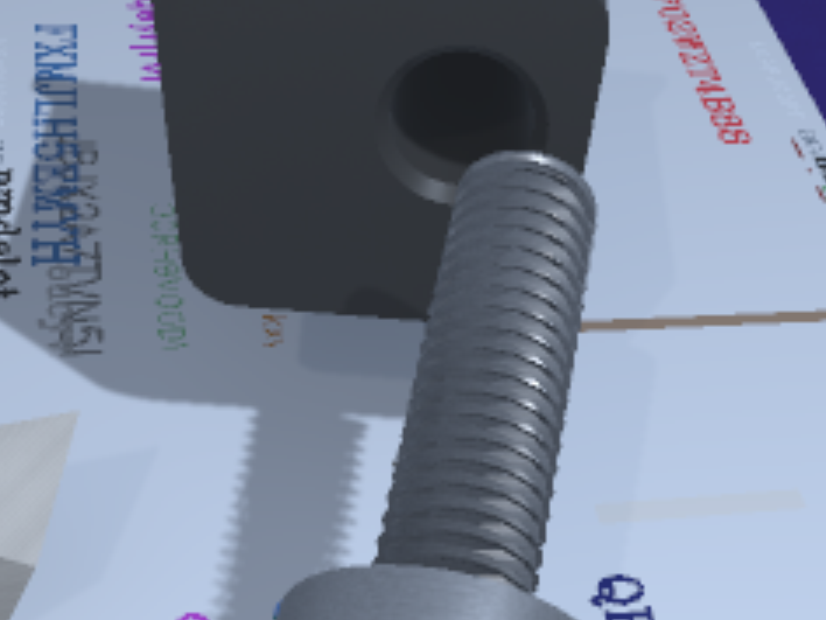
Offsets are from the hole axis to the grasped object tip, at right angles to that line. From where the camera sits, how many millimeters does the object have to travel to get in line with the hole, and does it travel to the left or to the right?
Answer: 8.9 mm, to the left
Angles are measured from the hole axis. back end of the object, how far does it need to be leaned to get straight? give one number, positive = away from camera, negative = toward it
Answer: -10.3°
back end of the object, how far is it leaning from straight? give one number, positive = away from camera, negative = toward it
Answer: +10.3°
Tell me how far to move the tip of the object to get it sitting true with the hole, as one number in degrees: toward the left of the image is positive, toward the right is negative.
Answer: 9.7°
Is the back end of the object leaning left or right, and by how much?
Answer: Left, 9.7°
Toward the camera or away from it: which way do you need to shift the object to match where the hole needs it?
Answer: Toward
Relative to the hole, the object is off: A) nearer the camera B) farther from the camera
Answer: B
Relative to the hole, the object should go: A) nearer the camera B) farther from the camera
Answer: A
